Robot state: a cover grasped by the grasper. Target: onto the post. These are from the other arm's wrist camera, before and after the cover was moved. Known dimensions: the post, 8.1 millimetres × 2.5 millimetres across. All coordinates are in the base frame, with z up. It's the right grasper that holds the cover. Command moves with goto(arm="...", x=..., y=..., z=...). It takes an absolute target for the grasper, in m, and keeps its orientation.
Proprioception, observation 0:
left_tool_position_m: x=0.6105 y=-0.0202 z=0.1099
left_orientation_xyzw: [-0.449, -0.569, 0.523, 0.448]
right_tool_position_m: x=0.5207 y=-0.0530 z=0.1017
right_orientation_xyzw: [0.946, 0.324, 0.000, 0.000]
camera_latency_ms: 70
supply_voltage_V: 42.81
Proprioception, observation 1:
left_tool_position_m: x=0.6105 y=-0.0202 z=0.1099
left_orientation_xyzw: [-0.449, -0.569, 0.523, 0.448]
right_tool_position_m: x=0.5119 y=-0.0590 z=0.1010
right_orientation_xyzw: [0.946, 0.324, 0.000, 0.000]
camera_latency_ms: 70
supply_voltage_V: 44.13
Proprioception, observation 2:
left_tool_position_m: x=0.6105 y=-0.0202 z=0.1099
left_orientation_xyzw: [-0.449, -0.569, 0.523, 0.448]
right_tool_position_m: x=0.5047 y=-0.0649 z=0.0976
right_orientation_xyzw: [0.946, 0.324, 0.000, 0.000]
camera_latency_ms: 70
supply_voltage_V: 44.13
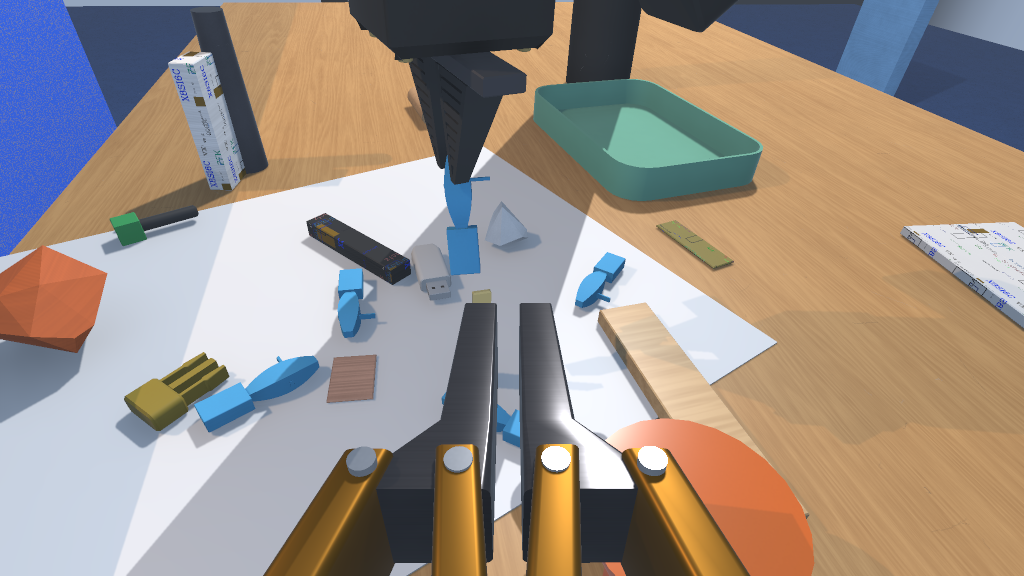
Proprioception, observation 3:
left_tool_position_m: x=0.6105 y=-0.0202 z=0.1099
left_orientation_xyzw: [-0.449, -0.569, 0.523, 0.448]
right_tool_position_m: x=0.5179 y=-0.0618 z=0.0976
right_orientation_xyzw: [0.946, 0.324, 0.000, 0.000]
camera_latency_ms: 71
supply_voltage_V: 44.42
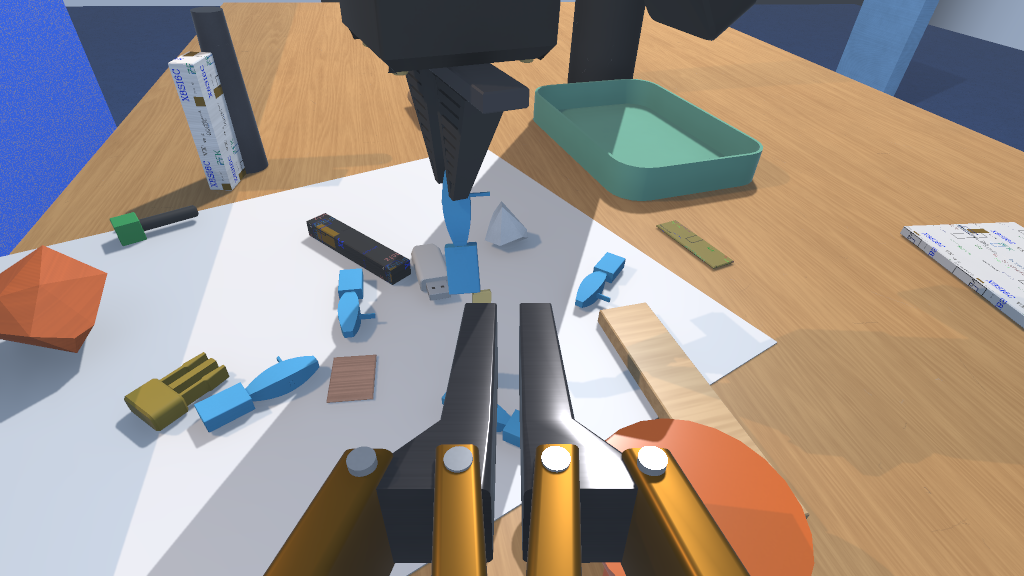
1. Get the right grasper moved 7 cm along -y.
goto(arm="right", x=0.5179, y=-0.1318, z=0.0976)
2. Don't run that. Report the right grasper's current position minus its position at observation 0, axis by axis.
x=-0.0028 y=-0.0088 z=-0.0041
